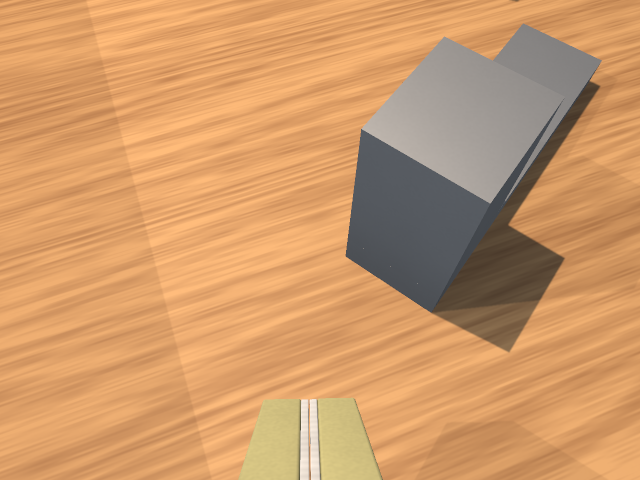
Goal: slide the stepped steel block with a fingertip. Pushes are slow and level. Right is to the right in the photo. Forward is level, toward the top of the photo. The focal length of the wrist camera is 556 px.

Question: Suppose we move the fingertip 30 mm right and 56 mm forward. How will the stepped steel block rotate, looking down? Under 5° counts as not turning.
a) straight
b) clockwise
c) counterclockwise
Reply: a
